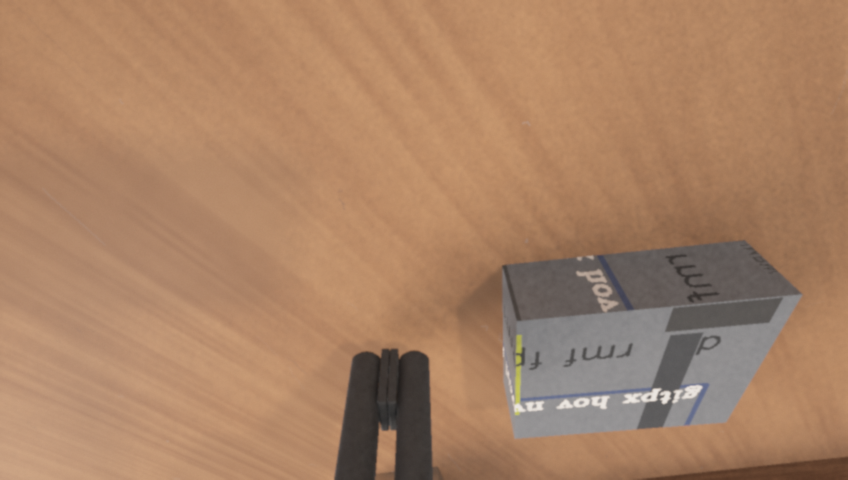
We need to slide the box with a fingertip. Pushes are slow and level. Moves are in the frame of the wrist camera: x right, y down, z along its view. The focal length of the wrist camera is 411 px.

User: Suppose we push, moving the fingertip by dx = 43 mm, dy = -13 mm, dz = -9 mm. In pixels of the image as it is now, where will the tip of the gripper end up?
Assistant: [538, 325]

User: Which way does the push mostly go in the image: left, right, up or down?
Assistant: right

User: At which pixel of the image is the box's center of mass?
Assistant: [619, 347]

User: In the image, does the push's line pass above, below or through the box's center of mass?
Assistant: Above it

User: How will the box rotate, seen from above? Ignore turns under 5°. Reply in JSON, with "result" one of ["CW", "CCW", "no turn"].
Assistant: {"result": "CW"}

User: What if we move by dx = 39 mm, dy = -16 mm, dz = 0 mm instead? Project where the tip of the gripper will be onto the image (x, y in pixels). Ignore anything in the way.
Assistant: [517, 311]

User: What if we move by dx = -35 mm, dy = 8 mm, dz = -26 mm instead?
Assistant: [241, 424]
